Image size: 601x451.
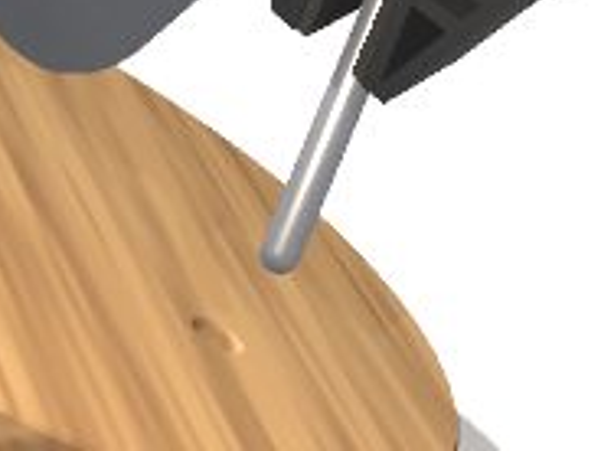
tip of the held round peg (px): (272, 272)
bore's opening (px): (217, 335)
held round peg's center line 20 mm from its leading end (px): (350, 84)
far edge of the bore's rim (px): (222, 327)
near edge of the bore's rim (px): (212, 343)
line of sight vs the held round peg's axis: 87°
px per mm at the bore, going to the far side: 3.6
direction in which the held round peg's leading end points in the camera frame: [-0.38, 0.90, -0.20]

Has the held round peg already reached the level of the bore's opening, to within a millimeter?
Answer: no
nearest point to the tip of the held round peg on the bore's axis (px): (263, 259)
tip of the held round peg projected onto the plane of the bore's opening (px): (225, 348)

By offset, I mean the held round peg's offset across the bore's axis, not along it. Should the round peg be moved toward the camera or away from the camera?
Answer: away from the camera

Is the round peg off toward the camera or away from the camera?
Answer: toward the camera

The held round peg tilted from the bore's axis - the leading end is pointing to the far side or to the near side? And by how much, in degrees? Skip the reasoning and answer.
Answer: near side, 16°

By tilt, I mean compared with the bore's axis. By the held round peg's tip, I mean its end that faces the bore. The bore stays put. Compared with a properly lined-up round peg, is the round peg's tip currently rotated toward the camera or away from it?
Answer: The tip is rotated 16° toward the camera.

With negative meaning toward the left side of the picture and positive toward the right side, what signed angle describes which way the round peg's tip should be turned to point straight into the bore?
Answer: -9°

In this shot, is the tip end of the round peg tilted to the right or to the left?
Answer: It's tilted to the right.
